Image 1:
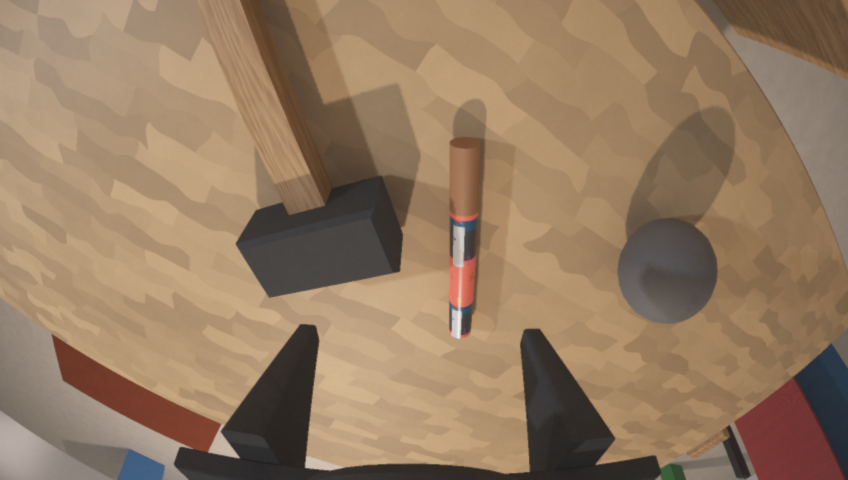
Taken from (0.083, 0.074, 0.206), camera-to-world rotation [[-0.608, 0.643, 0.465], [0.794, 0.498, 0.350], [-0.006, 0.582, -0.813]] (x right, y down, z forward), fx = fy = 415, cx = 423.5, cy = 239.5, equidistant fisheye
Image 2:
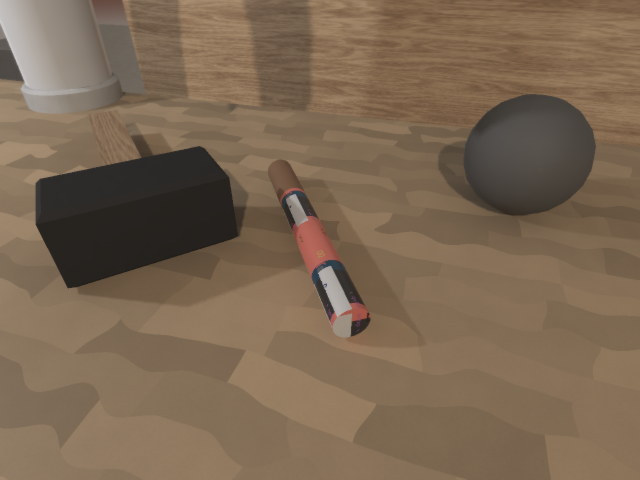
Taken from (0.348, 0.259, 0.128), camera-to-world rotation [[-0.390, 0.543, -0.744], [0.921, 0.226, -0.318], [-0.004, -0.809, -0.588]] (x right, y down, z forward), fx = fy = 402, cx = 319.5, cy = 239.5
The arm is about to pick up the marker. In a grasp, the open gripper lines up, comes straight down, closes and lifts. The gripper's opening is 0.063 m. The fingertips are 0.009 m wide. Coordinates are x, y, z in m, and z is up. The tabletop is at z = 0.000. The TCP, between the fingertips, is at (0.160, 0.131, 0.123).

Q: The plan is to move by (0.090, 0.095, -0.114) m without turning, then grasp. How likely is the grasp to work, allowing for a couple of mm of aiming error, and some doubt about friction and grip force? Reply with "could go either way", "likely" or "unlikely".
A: could go either way

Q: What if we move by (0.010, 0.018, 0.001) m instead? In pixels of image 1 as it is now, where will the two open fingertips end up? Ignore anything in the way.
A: (350, 373) and (536, 374)

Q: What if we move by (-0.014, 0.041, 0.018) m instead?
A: (452, 410) and (641, 397)

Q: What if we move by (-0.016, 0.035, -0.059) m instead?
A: (435, 242) and (576, 245)

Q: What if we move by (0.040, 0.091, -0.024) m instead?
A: (455, 413) and (575, 407)
